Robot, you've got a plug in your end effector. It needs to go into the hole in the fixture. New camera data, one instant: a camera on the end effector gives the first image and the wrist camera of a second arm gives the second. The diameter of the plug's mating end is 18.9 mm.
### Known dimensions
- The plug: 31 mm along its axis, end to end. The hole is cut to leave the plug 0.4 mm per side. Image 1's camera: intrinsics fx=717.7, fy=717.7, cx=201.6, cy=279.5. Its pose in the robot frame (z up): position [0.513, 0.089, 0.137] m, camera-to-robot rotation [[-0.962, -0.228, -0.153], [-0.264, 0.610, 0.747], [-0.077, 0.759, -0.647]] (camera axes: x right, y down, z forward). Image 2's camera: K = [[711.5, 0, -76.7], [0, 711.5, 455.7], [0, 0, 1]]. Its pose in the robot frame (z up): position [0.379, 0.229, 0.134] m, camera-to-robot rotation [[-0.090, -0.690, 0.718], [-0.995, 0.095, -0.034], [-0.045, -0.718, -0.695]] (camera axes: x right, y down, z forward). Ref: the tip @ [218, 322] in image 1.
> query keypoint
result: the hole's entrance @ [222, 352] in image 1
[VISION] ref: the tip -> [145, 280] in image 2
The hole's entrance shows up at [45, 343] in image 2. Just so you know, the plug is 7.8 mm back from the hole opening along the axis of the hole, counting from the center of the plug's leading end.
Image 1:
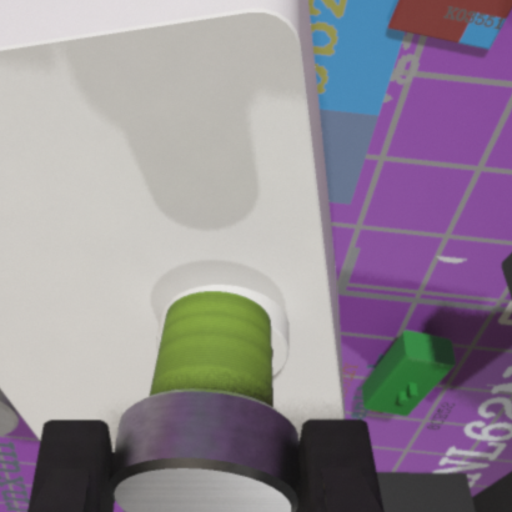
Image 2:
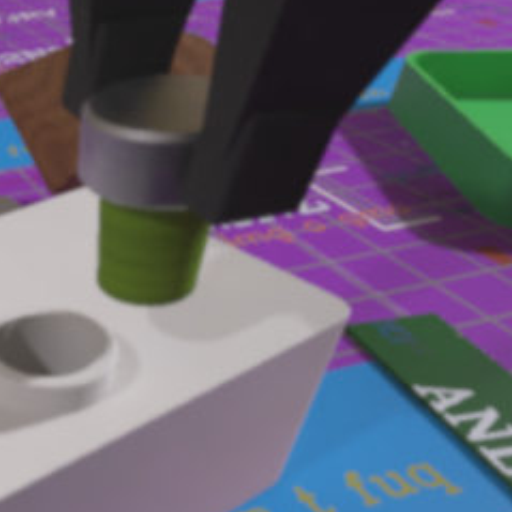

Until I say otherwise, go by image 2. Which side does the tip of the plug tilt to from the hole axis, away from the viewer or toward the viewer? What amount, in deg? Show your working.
If it were straight, the plug would be seen about 60° from end-on
It's seen about 59° from end-on
Its rear end leans 60 - 59 = 1° toward the viewer, so its tip points away from the viewer
Answer: away, 1°

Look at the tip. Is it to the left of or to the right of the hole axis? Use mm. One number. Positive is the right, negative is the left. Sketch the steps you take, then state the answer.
Tip at [145, 280], hole at [45, 343]
Gap along the axis ≈ 7.8 mm
Pushed straight in, it lands at [138, 317]
Its miss has a component of 88.3 px to the right
Scale that way ≈ 5.5 px/mm
Offset = 88.3 / 5.5 = 16.1 mm
Answer: 16.1

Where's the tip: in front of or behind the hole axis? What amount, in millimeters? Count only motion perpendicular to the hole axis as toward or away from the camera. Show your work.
Image 2: tip at [145, 280], hole at [45, 343]
Image 1: tip at [218, 322], hole at [222, 352]
Let g be the gap along the axis, d the offset away from image 2's camera, and s the offset to the right in image 2
s ≈ 16.0 mm
In image 2 it looks 12.5 mm out along the axis: 0.82 g + 0.57 d - 0.04 s = 12.5
In image 1 it looks -4.9 mm out along the axis: 0.82 g - 0.31 d - 0.47 s = -4.9
Solving: g = 7.7 mm, d = 12.0 mm
Answer: behind, 12.0 mm

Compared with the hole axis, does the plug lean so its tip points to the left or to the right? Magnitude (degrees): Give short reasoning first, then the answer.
Tip at [145, 280]
30 mm back along its center line: [170, 106]
If it were straight, that would be at [179, 105]
The difference has a component of 8.6 px to the left
At about 6.85 px/mm, that's 8.6 / 6.85 = 1.3 mm
Its rear end leans asin(1.3 / 30) = 2° that way, so its tip points to the right
Answer: right, 2°

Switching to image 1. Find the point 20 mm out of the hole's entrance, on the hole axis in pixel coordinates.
[215, 447]

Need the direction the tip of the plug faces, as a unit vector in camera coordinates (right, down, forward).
[0.09, -0.79, 0.61]

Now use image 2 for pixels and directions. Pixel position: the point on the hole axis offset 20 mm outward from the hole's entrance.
[54, 242]

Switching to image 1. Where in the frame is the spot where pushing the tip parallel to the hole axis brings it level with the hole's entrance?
[221, 286]

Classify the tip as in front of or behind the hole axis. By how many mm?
in front, 19.9 mm

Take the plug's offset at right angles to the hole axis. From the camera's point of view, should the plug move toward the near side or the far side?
Toward the far side.

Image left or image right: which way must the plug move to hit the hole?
Image right

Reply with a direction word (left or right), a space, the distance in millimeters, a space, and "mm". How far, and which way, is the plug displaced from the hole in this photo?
left 1.1 mm
